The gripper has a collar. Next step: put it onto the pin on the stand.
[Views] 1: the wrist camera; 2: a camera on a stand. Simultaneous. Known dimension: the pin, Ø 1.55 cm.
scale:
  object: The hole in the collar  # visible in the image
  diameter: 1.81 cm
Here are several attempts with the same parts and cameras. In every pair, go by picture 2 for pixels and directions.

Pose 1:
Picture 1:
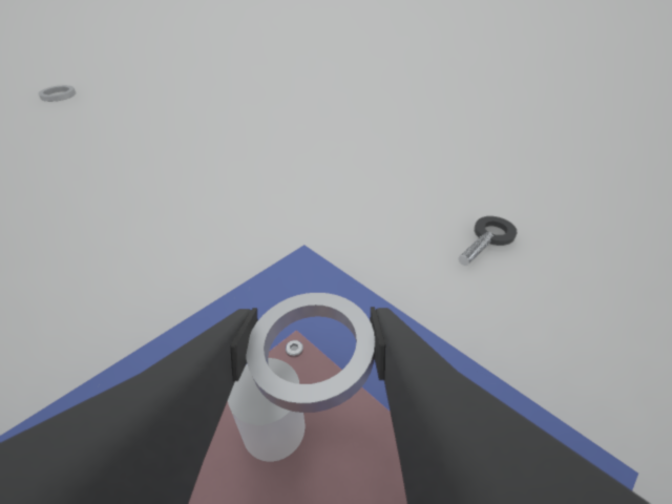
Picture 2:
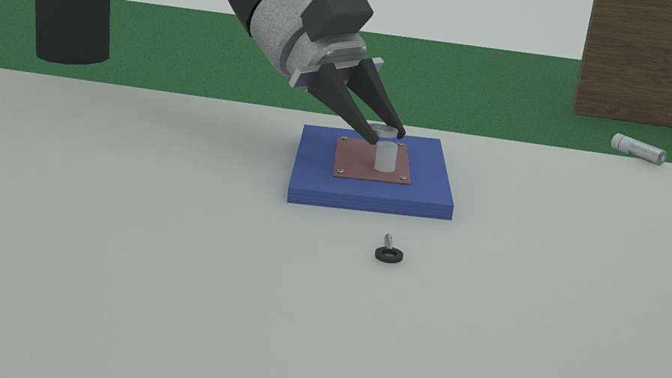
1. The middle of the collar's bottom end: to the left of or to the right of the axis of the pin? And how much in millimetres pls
6 mm left
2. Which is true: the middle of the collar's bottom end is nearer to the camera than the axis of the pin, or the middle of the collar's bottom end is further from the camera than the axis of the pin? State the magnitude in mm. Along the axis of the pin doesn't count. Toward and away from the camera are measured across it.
9 mm nearer
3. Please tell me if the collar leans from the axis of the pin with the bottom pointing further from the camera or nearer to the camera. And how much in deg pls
4° nearer
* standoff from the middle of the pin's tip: 11 mm

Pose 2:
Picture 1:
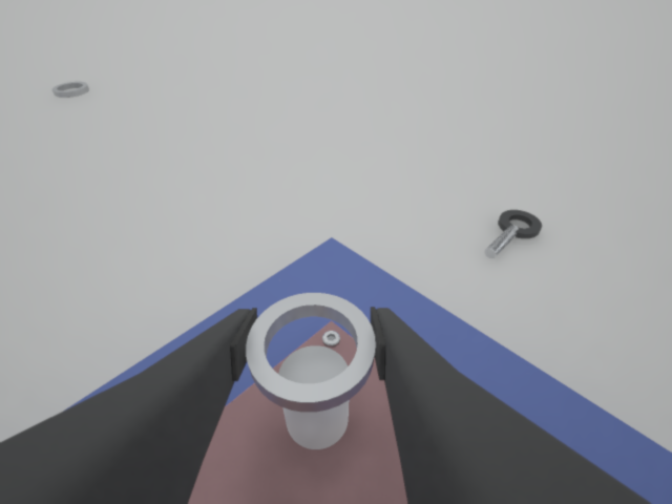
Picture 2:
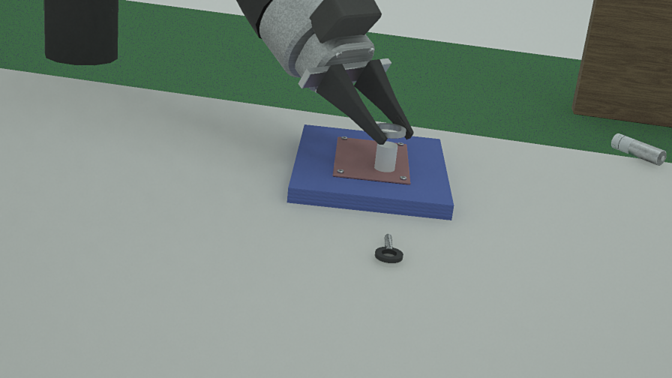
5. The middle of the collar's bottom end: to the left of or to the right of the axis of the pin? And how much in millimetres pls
0 mm
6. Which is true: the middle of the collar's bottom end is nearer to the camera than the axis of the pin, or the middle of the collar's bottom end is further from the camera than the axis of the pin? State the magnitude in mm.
0 mm
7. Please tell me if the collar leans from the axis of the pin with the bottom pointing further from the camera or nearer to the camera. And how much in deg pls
0°
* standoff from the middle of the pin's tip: 9 mm

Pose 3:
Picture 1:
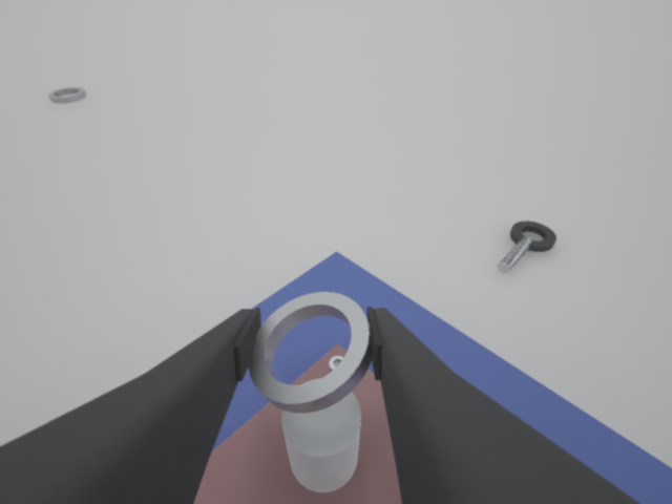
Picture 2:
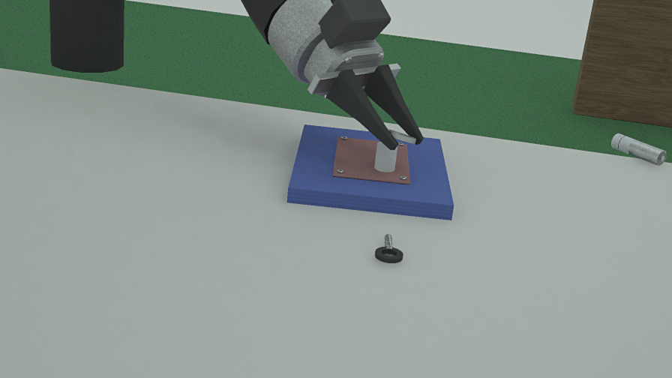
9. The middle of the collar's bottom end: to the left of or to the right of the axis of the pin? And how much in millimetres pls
8 mm right
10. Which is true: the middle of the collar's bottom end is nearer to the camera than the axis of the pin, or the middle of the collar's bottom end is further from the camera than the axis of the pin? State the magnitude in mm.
5 mm nearer
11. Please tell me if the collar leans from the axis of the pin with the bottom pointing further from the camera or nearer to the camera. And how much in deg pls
14° nearer
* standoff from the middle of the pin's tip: 7 mm

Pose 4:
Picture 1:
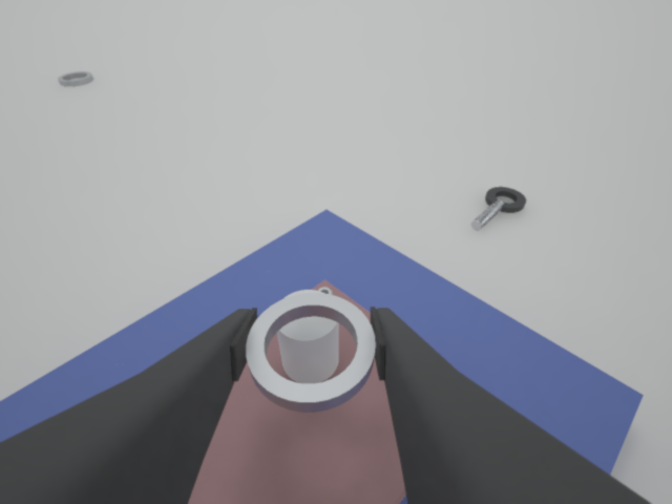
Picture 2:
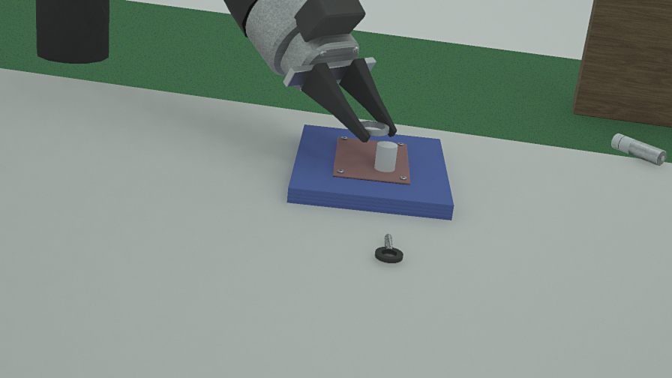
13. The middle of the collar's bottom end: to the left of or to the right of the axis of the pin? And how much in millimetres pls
13 mm left
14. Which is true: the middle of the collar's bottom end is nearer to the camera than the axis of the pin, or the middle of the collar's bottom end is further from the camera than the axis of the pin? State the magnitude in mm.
9 mm further
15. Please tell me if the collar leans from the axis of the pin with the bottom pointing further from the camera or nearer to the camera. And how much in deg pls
0°
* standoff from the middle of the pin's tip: 6 mm

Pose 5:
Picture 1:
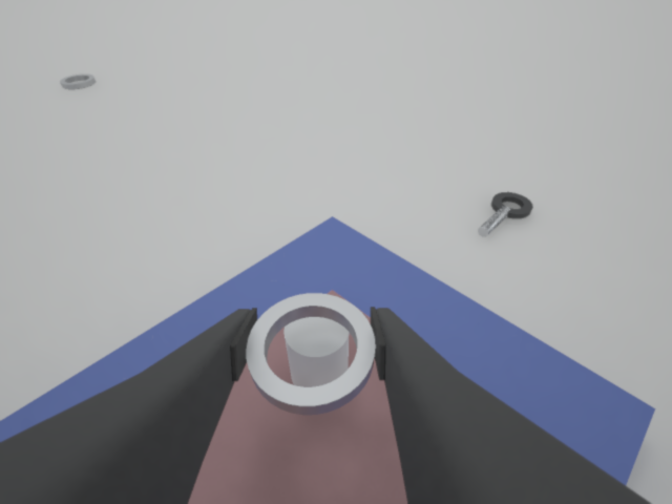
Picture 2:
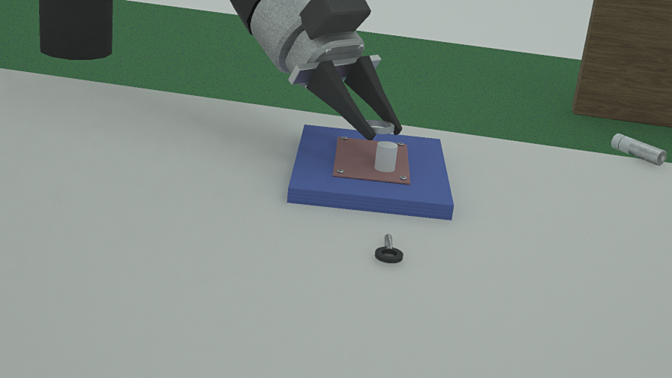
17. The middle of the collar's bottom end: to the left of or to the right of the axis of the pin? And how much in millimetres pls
9 mm left
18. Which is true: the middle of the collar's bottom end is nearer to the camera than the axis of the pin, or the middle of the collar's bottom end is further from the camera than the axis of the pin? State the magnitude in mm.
8 mm further
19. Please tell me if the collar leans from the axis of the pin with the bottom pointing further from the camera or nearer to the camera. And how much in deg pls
2° nearer
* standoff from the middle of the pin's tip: 8 mm

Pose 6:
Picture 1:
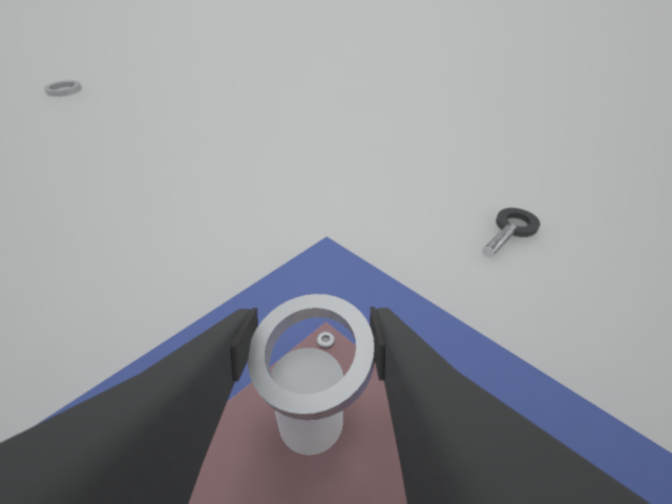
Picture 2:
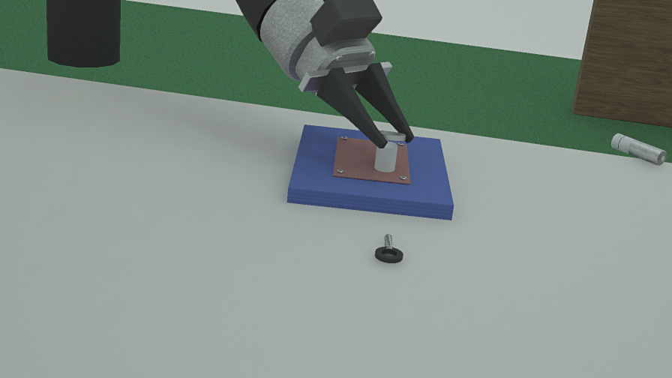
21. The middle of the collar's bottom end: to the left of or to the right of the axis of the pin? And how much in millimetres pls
0 mm
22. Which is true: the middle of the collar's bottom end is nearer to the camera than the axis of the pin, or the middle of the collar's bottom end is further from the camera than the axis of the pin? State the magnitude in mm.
2 mm nearer
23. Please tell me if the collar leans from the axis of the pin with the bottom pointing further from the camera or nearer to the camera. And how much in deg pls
11° nearer
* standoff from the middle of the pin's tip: 6 mm
